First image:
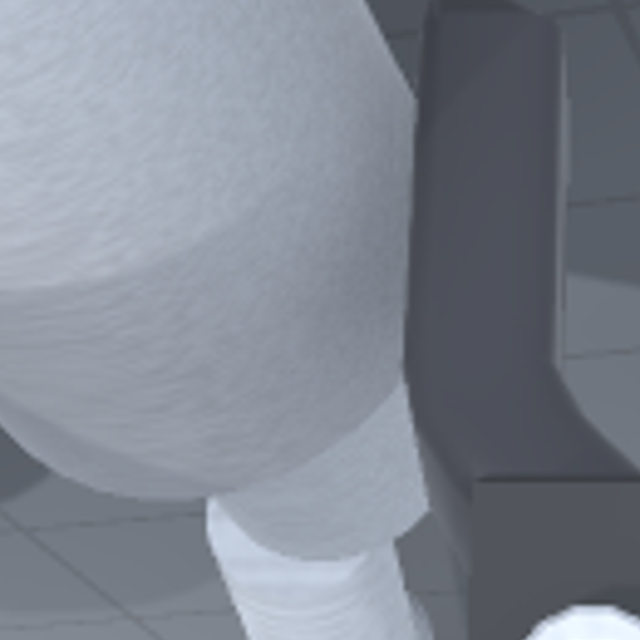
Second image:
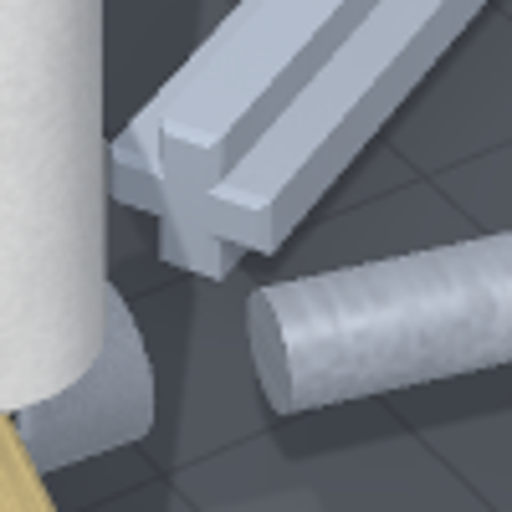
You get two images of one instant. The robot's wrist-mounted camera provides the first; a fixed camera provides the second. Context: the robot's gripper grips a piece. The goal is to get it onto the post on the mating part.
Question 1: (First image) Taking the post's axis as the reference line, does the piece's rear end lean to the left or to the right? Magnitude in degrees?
9.3 deg left
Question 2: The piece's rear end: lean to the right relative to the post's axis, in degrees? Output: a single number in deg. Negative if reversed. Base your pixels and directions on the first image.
-9.3
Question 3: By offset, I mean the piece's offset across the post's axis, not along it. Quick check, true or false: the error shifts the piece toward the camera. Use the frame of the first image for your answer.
True
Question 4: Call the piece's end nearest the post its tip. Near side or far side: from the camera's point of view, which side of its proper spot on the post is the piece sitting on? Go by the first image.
Near side
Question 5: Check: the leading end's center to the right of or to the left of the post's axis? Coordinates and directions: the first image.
Right
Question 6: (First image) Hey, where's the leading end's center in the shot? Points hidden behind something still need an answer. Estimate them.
(336,437)
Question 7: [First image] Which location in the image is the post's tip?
(294,511)
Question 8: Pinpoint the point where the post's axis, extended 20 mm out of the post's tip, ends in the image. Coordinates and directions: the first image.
(250,374)
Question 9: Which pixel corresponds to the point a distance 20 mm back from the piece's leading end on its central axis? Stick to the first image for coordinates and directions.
(226,284)
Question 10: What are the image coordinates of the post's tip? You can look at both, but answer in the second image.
(269,352)
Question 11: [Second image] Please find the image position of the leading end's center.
(114,353)
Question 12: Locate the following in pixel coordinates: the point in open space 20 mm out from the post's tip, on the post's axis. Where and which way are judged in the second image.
(34,406)
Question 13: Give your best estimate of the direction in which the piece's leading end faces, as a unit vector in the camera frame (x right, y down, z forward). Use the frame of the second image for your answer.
[0.87, -0.32, 0.36]
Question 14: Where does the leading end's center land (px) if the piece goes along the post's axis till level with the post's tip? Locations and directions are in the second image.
(254,321)
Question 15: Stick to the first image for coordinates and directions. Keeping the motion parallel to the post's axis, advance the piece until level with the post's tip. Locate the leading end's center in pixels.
(357,516)
